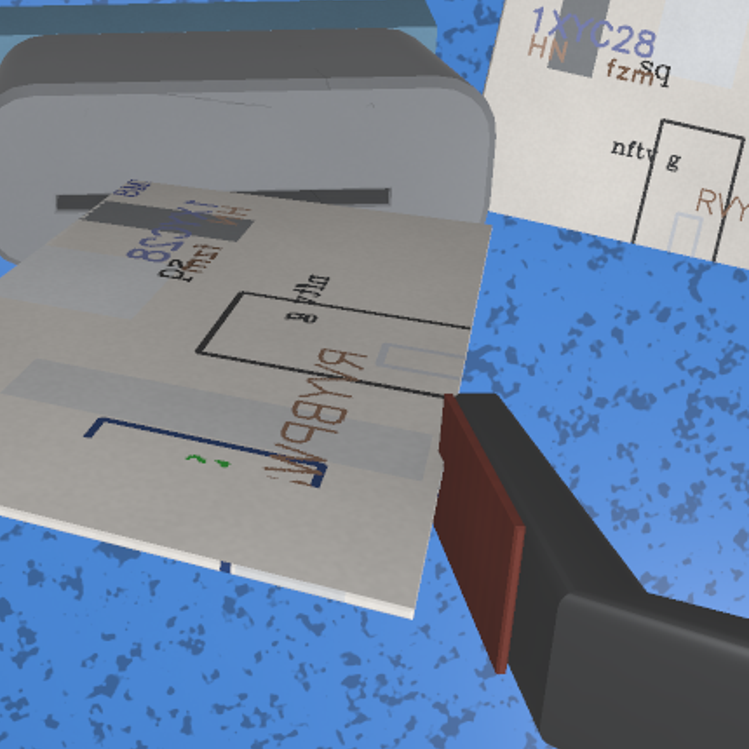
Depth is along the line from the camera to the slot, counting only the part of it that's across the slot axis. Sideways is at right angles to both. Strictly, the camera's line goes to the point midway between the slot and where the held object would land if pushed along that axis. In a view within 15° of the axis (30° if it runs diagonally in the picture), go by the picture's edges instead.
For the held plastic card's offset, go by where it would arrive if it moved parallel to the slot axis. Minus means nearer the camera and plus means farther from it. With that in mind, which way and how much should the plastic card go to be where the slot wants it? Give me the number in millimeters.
+3.4 mm

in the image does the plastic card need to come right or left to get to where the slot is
left

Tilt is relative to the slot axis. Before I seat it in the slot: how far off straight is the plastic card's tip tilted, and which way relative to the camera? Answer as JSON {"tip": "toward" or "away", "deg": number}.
{"tip": "away", "deg": 11}

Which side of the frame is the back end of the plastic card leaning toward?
Left

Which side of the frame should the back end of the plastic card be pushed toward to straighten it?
Right
